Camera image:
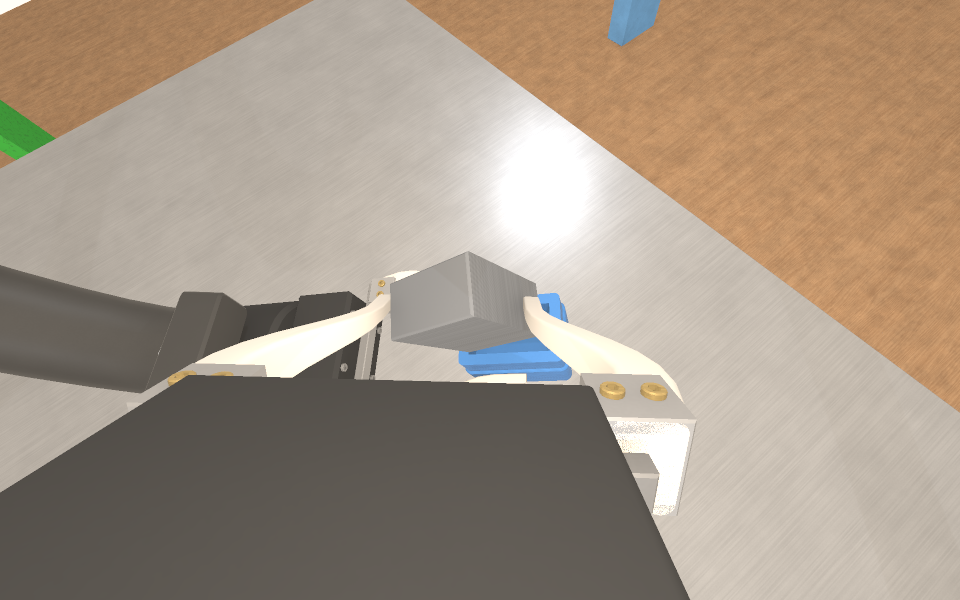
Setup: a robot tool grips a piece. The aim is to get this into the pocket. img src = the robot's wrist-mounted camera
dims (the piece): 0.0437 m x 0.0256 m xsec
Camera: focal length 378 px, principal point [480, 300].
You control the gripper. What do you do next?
Swing the piece's tail end 20° right and 7° up in the image, pivoting on its leading end. Turn it 4° clockwise, as seen from its tail end. Then slide it straight in.
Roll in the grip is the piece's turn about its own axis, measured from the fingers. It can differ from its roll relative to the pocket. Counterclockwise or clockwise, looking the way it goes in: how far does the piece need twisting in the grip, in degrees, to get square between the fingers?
clockwise, 8 degrees
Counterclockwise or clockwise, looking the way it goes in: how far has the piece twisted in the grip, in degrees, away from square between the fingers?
counterclockwise, 8 degrees
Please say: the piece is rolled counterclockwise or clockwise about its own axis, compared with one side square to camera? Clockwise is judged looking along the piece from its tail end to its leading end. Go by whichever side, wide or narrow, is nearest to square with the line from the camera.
counterclockwise
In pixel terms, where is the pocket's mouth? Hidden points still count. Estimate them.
[508, 328]
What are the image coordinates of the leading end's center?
[502, 319]
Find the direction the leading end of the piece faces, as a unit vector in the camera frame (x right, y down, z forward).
[0.60, 0.20, 0.78]
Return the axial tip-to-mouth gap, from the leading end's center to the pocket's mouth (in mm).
15 mm
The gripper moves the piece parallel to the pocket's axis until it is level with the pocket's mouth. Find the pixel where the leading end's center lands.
[508, 328]
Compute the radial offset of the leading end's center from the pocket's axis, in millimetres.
0 mm
